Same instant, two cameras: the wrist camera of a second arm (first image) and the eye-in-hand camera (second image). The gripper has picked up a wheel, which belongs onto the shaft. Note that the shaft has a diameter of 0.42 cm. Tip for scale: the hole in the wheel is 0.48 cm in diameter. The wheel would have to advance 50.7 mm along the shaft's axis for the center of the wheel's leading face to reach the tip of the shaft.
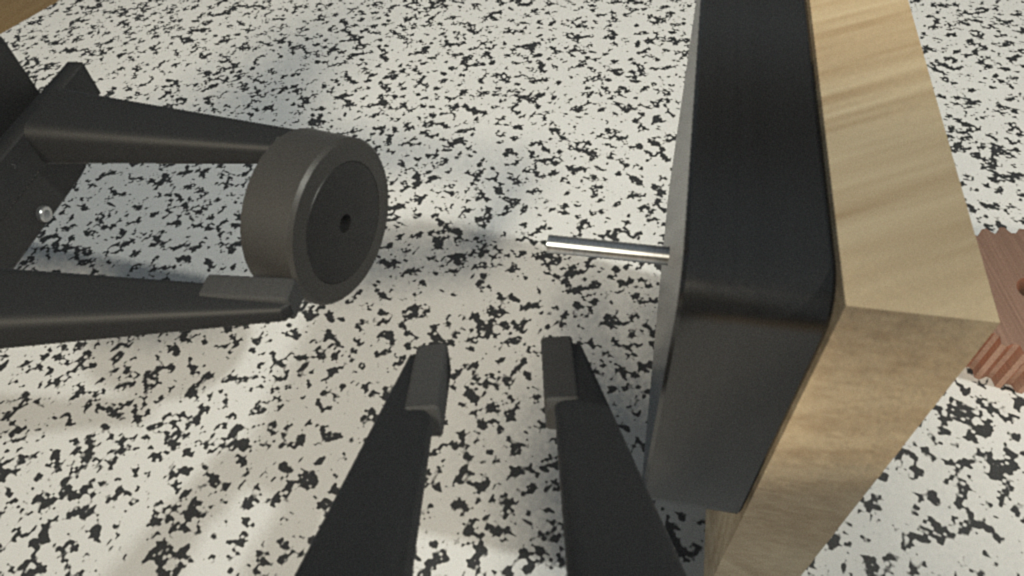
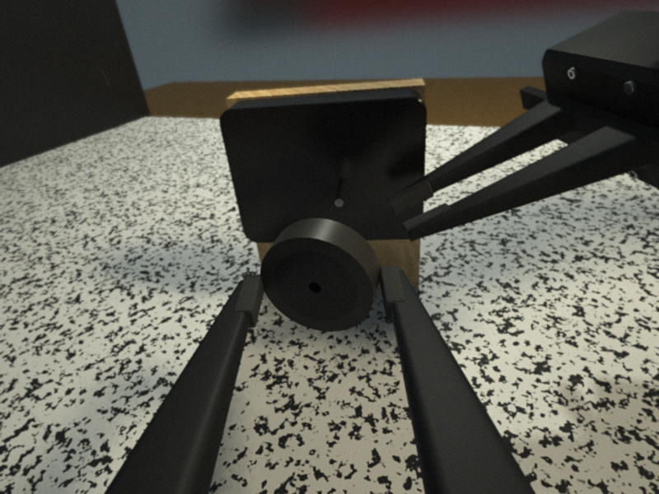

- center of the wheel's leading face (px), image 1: (345, 223)
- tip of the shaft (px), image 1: (548, 243)
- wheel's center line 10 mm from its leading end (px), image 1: (311, 214)
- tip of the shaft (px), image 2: (339, 202)
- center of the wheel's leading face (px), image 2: (326, 265)
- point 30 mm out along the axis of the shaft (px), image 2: (333, 234)
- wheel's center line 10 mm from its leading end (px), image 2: (318, 281)
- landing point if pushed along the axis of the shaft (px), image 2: (336, 206)
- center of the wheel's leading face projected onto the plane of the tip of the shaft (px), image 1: (549, 244)
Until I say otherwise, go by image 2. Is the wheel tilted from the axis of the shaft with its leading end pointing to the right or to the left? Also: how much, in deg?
right, 10 deg
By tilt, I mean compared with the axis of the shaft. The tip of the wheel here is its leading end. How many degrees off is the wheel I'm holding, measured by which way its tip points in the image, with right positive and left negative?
10°
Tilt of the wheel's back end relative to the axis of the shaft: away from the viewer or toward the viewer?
away
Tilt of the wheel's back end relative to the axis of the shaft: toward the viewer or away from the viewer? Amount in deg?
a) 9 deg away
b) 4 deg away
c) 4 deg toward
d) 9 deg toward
b
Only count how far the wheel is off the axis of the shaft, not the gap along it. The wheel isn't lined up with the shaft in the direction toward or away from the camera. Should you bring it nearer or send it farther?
Nearer
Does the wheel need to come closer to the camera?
Yes.
